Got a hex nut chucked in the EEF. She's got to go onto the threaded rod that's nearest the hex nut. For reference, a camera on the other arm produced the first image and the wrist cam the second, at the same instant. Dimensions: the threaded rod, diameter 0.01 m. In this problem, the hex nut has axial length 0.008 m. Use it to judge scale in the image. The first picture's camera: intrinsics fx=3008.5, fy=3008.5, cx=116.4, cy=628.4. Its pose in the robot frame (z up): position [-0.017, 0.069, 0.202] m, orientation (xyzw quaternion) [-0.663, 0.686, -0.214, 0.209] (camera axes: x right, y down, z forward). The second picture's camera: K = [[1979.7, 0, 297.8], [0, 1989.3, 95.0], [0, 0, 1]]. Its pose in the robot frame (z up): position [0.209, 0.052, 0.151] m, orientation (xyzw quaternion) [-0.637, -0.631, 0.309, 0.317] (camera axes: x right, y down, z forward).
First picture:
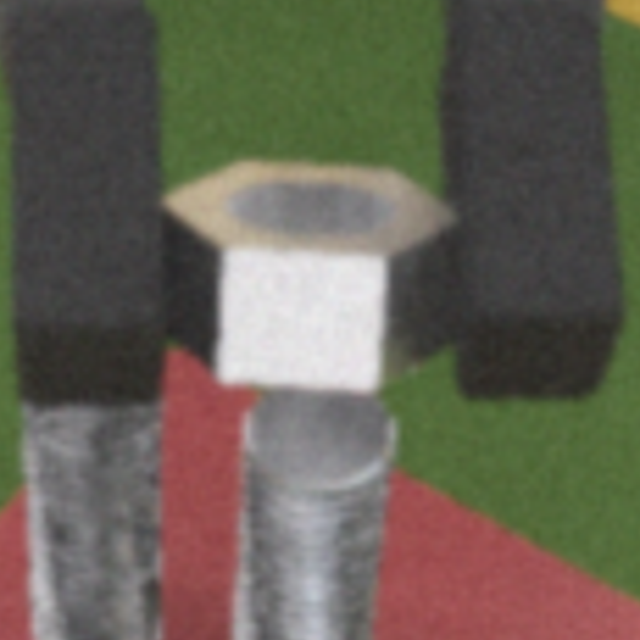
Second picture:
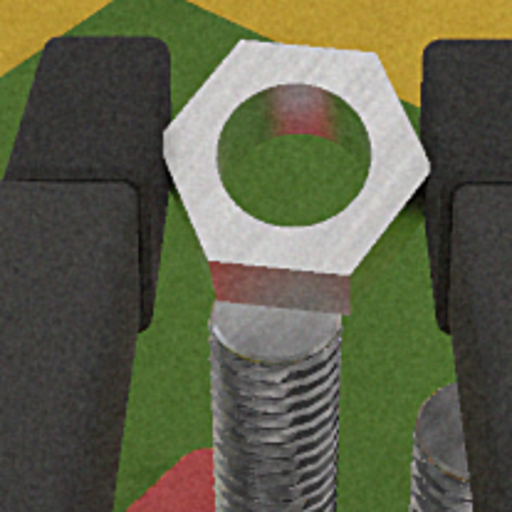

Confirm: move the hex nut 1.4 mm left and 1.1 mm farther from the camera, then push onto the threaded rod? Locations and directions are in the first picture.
Not yet. That move goes the wrong way. Swing the hex nut's back end 28 deg closer to the camera, pivoting on its bottom. Move the hex nut 1.4 mm right and 1.1 mm farther from the camera. Then guide it straight on.
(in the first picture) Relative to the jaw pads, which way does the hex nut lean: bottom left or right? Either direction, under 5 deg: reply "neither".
neither
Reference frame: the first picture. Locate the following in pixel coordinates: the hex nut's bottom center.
[303, 339]
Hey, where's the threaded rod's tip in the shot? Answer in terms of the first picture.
[320, 428]
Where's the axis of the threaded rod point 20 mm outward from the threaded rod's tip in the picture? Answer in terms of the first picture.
[337, 216]
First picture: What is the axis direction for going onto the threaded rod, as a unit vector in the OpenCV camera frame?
[0.00, 0.57, 0.82]
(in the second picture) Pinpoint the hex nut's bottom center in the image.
[297, 201]
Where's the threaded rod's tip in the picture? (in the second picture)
[275, 312]
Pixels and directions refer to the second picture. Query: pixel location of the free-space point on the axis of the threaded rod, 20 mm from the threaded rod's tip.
[275, 94]
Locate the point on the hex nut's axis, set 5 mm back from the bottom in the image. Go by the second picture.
[295, 174]
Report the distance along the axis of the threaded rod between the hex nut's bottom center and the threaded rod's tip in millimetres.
9.9 mm
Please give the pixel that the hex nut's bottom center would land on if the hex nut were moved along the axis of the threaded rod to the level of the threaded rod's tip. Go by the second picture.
[297, 304]
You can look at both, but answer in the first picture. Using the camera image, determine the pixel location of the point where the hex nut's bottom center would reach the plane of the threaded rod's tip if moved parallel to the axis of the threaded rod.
[296, 439]
